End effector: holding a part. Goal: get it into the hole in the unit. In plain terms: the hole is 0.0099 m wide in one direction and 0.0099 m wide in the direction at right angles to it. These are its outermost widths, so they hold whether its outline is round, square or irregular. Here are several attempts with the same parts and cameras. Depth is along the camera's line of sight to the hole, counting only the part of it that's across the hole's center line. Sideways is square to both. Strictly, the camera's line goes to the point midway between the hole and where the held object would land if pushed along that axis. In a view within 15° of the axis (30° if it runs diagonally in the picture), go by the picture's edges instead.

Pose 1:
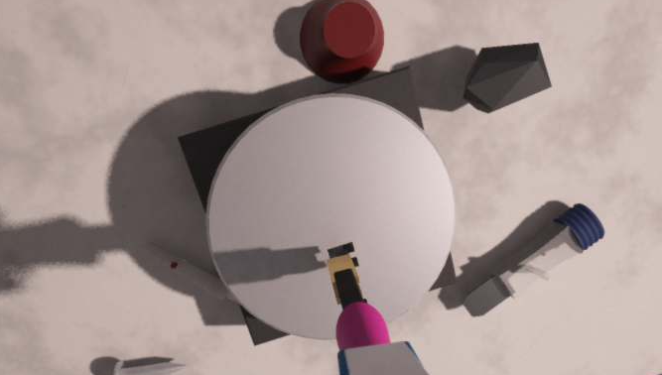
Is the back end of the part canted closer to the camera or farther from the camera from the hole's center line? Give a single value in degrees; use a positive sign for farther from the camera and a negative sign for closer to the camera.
8.0
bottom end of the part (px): (340, 266)
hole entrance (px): (343, 257)
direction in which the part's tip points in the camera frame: [-0.07, -0.38, 0.92]

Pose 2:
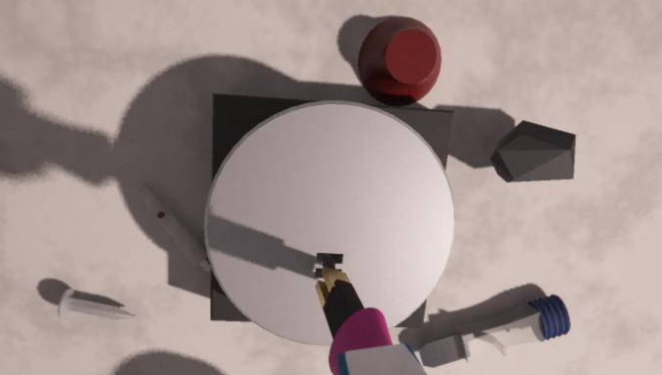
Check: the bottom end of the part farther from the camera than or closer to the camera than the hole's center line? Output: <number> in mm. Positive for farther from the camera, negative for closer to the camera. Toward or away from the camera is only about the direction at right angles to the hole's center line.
2.7
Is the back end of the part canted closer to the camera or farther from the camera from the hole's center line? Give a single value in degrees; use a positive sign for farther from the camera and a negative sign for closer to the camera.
5.7
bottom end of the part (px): (330, 279)
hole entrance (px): (328, 266)
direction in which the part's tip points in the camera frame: [-0.12, -0.32, 0.94]

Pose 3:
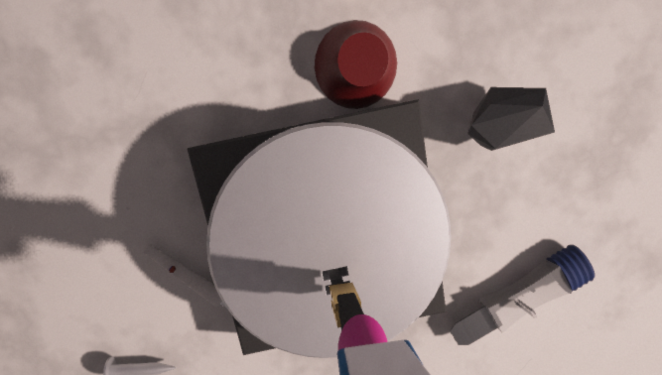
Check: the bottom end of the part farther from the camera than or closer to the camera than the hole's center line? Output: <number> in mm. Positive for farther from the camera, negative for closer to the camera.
2.1
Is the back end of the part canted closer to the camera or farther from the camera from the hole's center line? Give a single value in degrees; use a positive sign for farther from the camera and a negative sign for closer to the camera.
0.0
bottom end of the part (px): (341, 294)
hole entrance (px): (336, 280)
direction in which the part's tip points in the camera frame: [-0.06, -0.24, 0.97]

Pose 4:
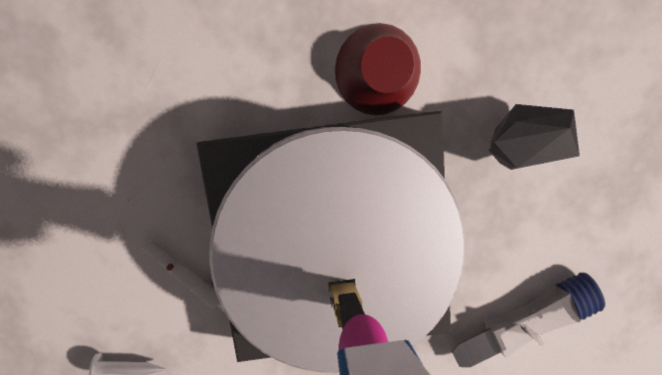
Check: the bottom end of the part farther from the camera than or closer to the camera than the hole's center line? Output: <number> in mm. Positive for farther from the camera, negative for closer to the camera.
0.0
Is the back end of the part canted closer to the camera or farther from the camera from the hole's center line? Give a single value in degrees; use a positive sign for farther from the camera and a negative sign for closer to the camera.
0.0
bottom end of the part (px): (343, 294)
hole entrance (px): (342, 293)
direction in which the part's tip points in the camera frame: [-0.05, -0.24, 0.97]

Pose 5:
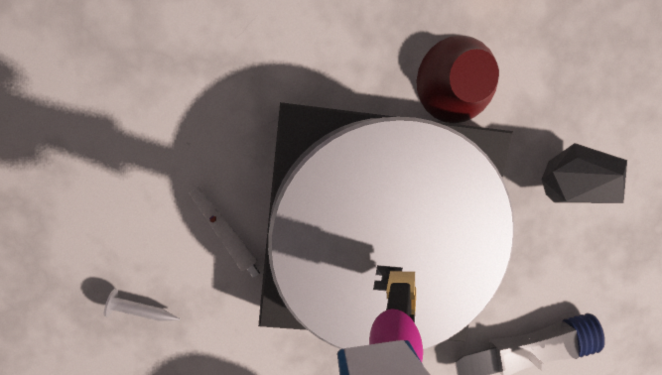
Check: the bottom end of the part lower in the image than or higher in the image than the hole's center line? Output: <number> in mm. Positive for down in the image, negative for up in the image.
-2.5
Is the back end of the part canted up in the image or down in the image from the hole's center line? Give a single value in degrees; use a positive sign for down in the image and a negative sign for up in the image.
4.8
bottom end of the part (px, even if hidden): (403, 282)
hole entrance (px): (387, 278)
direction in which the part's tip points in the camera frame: [0.27, -0.31, 0.91]

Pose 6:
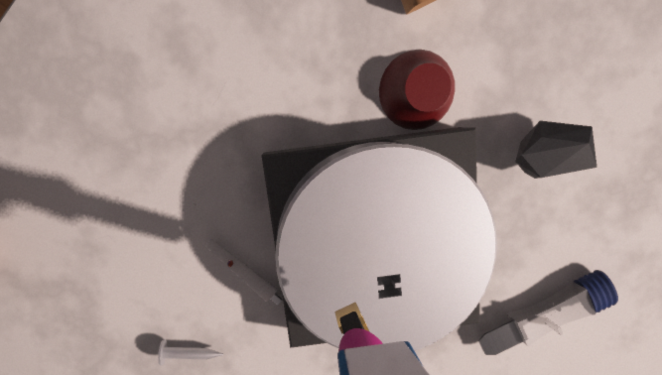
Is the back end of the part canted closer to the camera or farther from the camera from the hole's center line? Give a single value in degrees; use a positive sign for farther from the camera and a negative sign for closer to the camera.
-6.8
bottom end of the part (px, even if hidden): (349, 316)
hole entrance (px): (389, 286)
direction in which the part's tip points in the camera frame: [-0.01, -0.12, 0.99]

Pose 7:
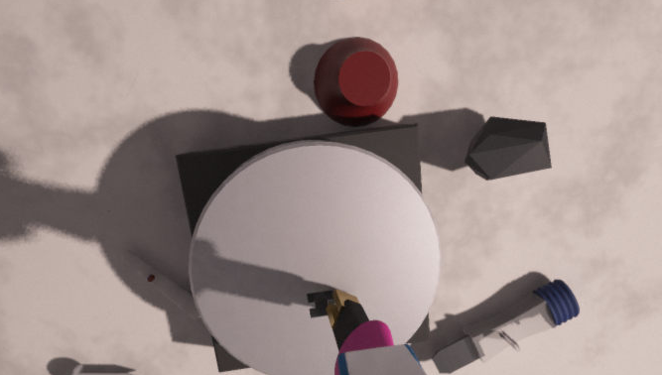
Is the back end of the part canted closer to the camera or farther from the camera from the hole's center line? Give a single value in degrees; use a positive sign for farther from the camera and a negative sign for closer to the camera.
-2.5
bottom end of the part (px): (341, 302)
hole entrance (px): (321, 304)
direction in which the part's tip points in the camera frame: [-0.06, -0.19, 0.98]

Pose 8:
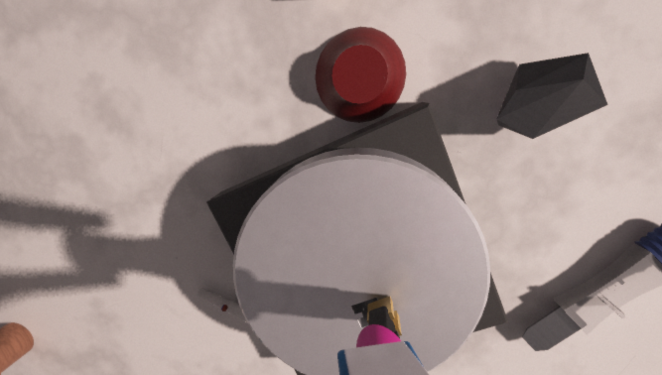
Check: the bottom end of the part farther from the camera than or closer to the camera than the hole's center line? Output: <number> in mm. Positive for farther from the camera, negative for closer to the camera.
-1.7
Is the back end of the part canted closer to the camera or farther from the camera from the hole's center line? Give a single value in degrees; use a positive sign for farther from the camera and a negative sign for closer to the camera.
-8.8
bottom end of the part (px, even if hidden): (383, 310)
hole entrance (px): (368, 312)
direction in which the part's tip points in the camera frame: [0.17, -0.16, 0.97]
